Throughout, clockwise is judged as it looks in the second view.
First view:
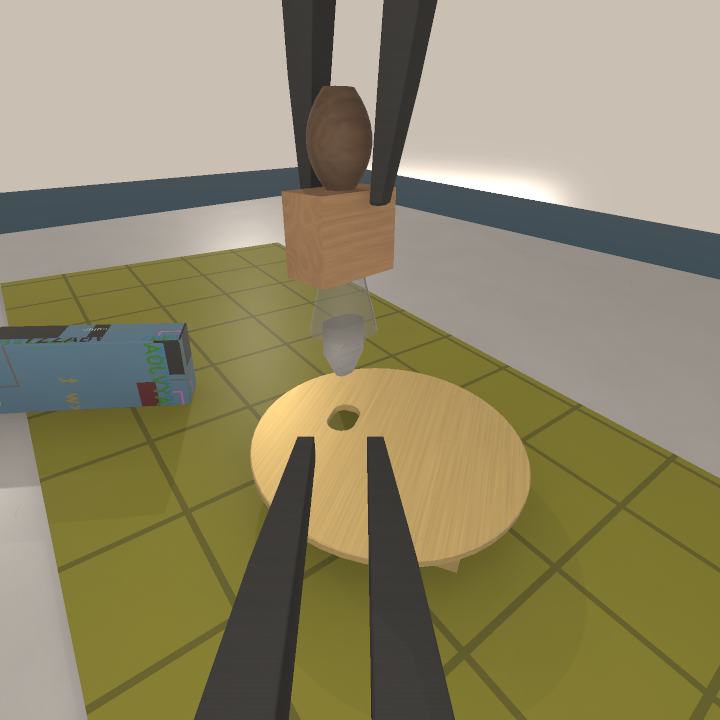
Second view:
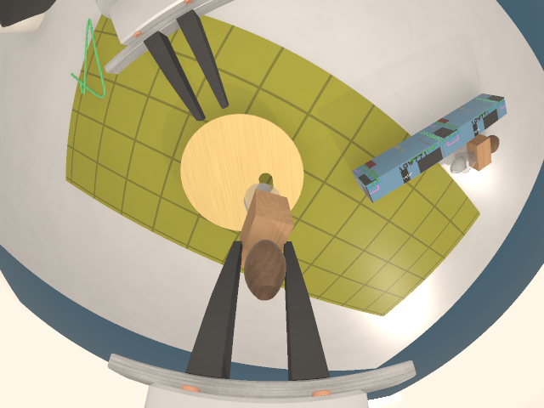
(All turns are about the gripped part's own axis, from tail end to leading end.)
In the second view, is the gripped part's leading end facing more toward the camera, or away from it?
Away
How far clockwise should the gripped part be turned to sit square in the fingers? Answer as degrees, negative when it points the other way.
-19
